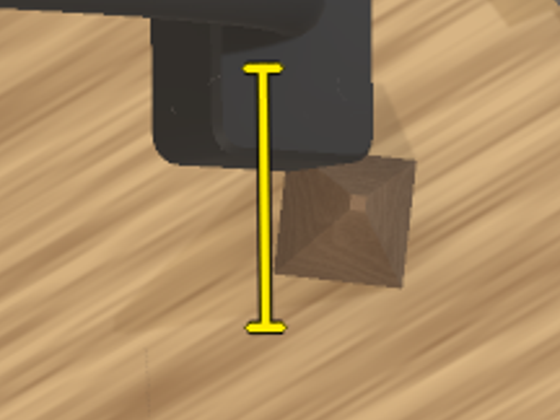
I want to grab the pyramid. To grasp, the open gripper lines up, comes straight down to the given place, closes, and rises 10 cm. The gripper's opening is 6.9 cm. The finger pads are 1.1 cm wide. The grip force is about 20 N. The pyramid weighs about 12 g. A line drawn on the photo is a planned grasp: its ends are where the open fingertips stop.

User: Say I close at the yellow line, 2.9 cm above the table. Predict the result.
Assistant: The fingers miss it, and close on air.
